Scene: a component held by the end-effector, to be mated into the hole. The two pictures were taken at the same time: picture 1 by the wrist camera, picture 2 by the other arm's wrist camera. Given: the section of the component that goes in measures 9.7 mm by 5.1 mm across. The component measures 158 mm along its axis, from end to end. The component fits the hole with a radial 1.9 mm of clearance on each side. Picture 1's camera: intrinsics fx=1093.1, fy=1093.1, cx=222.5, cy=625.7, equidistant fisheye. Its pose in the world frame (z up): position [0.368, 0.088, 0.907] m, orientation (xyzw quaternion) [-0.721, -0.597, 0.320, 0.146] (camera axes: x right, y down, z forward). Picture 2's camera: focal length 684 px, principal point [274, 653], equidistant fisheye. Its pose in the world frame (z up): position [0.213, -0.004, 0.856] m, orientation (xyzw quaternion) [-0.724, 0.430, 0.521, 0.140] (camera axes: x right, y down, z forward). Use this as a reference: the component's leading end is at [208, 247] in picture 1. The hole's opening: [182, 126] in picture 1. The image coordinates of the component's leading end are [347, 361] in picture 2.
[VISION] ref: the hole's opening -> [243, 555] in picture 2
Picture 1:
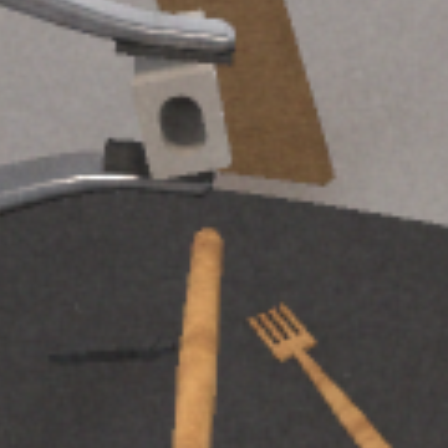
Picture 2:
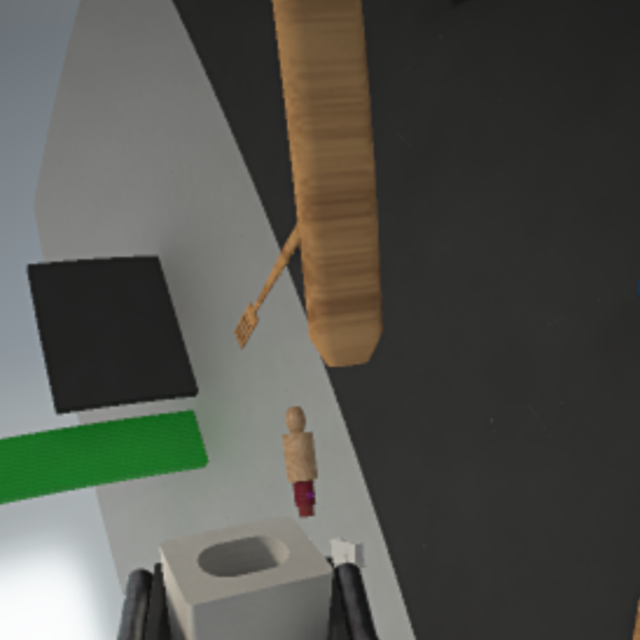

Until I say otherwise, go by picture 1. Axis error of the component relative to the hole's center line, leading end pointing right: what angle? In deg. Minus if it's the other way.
3
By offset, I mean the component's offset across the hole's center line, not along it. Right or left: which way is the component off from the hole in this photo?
It's off to the right.
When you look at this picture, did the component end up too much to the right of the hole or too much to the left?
right
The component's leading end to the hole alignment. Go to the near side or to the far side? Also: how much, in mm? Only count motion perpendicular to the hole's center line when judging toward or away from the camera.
near side, 15.4 mm
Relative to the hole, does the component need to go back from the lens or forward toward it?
Forward toward the lens, 15.4 mm.
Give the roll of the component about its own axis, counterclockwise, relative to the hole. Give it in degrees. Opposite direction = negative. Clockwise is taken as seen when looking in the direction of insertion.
-11
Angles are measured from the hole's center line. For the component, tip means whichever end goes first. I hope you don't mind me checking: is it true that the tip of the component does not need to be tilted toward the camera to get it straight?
No
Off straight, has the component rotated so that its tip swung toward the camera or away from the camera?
Away from the camera
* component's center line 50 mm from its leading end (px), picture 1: [199, 352]
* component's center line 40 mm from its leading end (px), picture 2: [323, 58]
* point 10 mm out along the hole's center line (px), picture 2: [241, 495]
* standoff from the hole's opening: 27.1 mm
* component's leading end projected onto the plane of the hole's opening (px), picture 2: [338, 531]
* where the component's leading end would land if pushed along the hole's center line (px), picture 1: [202, 193]
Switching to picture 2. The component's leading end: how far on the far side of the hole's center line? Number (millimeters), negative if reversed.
7.3
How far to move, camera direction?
7.3 mm toward the camera.
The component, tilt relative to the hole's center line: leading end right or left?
right
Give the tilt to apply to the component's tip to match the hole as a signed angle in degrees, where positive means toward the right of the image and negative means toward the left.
-6°
